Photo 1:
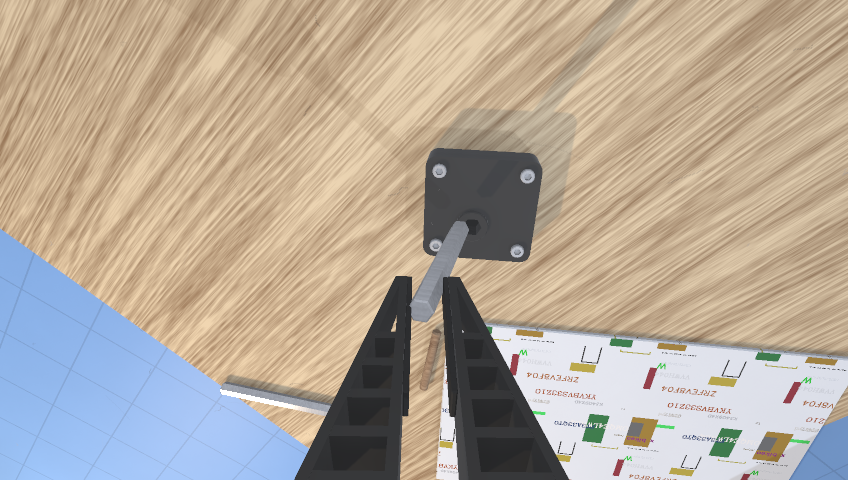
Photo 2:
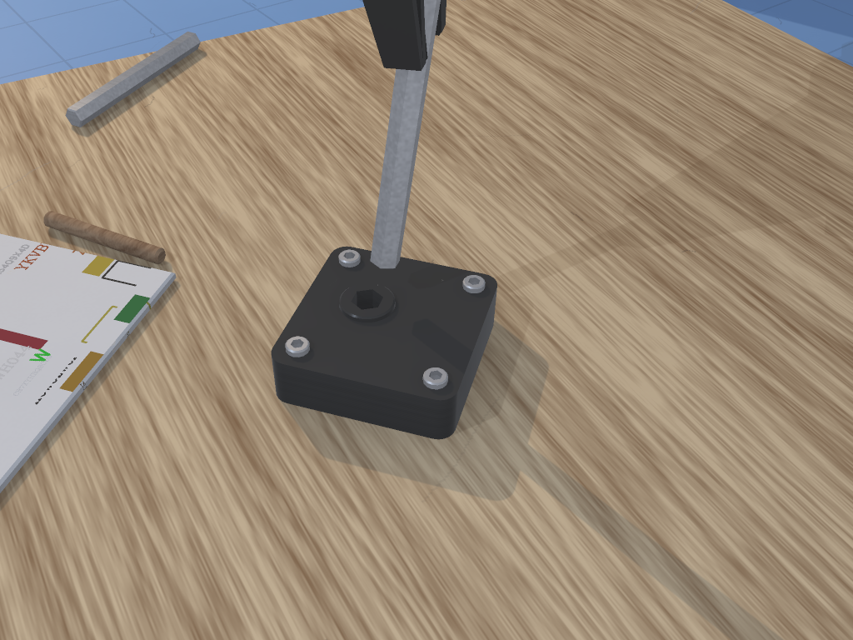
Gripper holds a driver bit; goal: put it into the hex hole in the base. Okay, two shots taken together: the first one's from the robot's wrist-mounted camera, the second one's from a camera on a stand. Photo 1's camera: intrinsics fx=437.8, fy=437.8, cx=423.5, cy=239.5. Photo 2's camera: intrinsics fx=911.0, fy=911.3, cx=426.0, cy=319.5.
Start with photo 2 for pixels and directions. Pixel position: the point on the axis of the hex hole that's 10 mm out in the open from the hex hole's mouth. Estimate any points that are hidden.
[366, 266]
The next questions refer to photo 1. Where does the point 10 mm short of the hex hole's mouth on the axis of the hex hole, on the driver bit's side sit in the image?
[471, 237]
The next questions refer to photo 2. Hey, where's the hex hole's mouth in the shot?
[367, 299]
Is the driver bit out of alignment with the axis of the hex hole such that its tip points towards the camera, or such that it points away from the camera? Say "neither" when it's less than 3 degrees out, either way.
Towards
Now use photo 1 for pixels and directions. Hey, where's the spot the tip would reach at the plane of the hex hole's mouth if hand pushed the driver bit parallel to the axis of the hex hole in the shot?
[460, 219]
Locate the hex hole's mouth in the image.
[471, 227]
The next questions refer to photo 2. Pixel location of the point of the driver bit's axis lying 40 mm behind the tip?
[408, 101]
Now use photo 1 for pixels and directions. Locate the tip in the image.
[460, 228]
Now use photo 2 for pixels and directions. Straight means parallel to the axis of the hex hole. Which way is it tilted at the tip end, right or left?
left
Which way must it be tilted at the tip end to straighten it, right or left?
right
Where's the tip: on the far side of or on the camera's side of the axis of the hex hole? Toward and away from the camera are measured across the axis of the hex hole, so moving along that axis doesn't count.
Far side
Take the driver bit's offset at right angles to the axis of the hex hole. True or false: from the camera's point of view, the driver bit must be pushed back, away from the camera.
False
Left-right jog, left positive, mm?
4.3 mm
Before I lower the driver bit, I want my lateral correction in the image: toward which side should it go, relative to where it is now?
The left.
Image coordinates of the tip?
[384, 262]
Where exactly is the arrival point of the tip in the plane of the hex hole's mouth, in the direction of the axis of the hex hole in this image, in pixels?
[385, 289]
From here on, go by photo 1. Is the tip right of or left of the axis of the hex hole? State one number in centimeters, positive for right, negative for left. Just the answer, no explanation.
-0.46
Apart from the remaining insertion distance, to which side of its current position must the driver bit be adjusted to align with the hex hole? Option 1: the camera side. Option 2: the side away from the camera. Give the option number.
2
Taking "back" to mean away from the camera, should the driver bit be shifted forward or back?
back
